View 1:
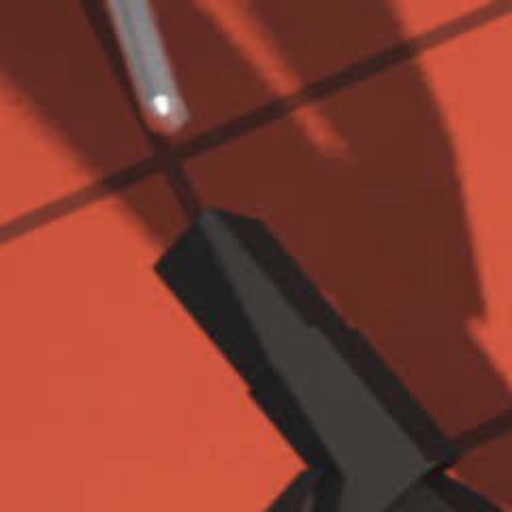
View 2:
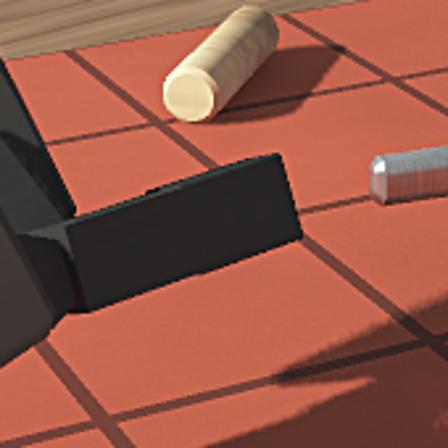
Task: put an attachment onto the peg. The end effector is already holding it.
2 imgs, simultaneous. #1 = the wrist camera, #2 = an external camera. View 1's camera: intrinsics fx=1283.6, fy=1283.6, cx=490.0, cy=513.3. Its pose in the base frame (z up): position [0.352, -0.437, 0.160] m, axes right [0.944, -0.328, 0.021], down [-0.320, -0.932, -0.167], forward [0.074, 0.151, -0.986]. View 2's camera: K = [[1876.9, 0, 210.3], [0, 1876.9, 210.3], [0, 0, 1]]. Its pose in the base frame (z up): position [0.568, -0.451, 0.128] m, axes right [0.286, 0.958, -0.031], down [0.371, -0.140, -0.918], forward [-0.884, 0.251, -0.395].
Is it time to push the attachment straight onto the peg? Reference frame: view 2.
No. Tilt the attachment's tail end 8.7° up in the image and 18.4° away from the camera, pivoting on its leading end. Twist it 23.3° clockwise, as seen from its tail end. Then guide it straight on.
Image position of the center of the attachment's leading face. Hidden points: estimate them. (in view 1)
[206, 242]
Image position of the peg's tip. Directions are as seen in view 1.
[168, 123]
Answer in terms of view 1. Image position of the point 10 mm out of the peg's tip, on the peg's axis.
[195, 205]
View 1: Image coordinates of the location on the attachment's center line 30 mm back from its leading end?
[380, 453]
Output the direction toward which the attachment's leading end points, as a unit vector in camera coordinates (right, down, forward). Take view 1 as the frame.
[-0.63, -0.77, 0.10]
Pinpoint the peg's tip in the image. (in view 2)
[372, 182]
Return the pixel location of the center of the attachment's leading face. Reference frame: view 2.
[274, 198]
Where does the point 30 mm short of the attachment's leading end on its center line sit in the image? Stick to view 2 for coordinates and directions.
[91, 260]
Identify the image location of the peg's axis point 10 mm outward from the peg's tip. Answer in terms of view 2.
[303, 192]
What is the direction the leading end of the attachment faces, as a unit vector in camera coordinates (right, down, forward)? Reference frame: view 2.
[0.80, -0.27, 0.54]
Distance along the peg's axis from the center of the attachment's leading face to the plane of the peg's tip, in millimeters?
14 mm
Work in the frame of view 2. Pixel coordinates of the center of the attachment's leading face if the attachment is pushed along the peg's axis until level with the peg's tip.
[371, 183]
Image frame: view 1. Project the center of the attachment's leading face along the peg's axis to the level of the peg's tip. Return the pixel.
[168, 125]
